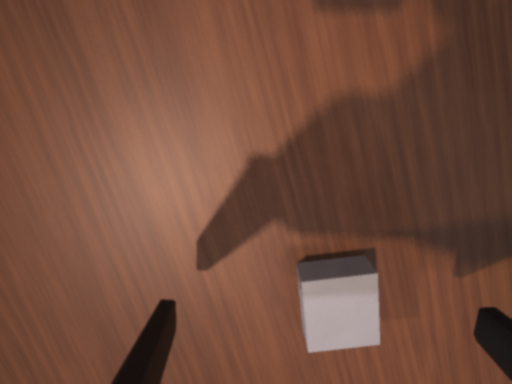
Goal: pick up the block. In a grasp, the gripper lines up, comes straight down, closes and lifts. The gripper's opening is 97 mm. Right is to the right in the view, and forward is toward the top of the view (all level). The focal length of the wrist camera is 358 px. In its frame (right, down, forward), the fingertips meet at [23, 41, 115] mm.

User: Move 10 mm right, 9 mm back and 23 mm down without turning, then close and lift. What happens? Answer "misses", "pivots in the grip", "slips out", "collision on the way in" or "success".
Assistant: success

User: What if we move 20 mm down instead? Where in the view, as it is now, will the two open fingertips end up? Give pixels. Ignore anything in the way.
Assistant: [186, 281] and [443, 288]
